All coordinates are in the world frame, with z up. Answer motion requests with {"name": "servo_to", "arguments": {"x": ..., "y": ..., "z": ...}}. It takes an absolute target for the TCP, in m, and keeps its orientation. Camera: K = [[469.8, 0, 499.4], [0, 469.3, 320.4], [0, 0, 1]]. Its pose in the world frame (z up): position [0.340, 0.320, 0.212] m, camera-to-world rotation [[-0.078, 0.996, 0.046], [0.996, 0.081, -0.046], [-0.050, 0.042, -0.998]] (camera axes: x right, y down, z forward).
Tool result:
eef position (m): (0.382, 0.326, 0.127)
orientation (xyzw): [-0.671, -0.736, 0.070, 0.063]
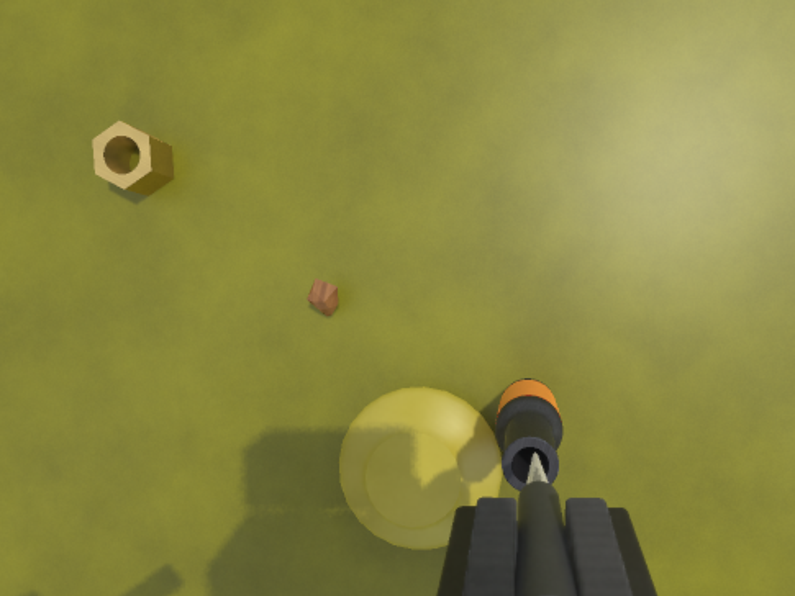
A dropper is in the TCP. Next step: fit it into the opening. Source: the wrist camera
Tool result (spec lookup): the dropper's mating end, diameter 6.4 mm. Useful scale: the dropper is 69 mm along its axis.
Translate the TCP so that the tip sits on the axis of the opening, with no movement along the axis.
{"name": "servo_to", "arguments": {"x": 0.387, "y": 0.325, "z": 0.127}}
